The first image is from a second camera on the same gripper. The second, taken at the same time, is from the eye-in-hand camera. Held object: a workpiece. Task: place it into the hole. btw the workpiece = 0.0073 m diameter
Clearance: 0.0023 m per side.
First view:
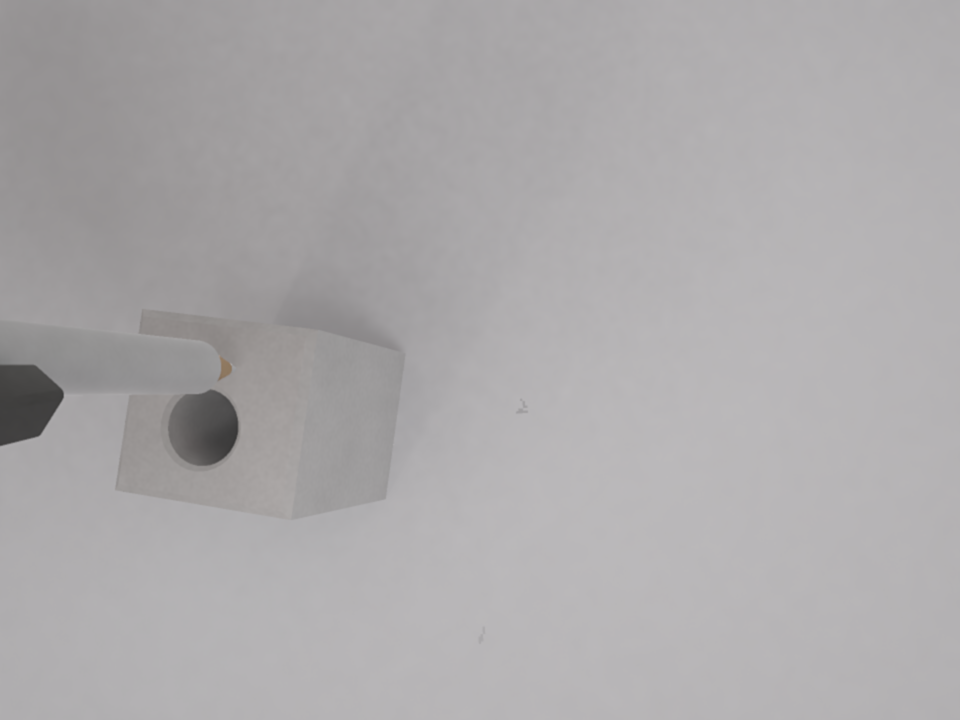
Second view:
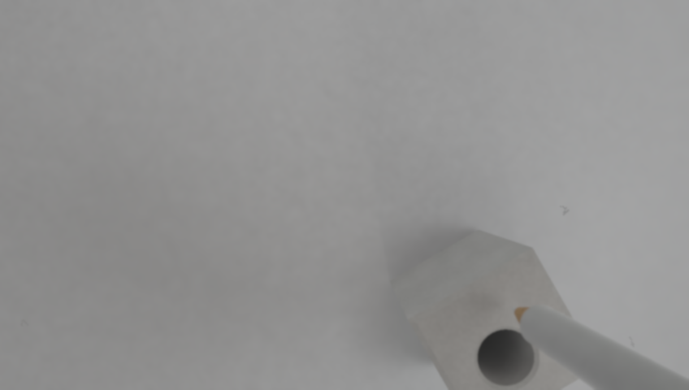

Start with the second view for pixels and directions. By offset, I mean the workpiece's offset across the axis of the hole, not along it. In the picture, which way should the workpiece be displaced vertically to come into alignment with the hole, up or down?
Down

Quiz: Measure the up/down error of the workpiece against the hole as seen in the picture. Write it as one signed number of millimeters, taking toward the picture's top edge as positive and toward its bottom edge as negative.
+11.1 mm

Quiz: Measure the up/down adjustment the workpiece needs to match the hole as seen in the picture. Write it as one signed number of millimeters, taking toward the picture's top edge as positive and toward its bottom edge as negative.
-11.1 mm

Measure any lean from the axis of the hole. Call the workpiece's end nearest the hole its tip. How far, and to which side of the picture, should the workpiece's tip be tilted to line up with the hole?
4° to the right

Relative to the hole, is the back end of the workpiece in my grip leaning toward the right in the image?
Yes

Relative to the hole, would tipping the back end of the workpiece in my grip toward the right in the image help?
No
